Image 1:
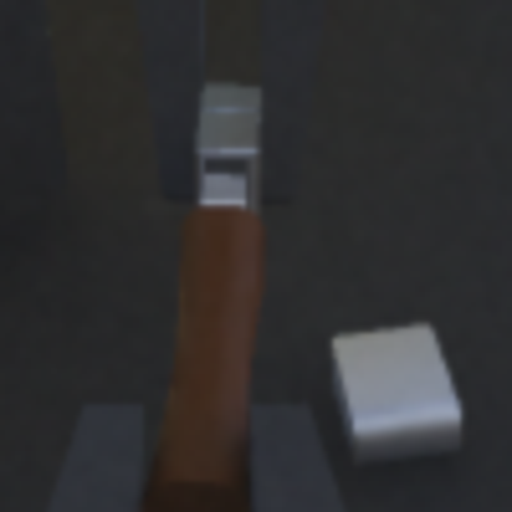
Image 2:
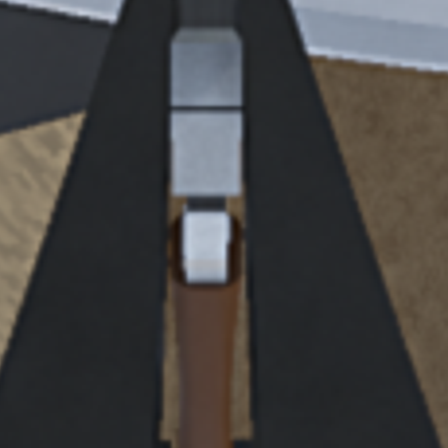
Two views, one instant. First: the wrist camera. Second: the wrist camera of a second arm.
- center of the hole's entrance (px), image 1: (227, 203)
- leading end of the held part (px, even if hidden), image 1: (226, 218)
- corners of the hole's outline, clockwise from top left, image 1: (205, 158), (248, 158), (247, 248), (205, 247)
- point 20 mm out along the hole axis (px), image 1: (221, 274)
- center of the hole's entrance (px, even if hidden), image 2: (206, 156)
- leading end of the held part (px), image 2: (206, 181)
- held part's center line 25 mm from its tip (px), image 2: (205, 313)
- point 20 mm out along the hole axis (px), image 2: (206, 267)
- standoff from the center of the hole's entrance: 4.4 mm
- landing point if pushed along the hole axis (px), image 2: (206, 156)
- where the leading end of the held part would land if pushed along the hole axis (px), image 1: (227, 203)
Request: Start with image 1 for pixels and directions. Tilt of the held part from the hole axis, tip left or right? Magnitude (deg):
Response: 0°
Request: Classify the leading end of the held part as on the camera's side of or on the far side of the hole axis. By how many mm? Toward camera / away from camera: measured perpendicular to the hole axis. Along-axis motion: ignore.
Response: 0.0 mm
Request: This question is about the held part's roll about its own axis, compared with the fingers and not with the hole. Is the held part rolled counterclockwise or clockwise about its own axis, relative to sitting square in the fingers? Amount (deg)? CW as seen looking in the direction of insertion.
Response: 0°
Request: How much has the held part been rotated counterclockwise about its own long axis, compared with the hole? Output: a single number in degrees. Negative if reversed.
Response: 0
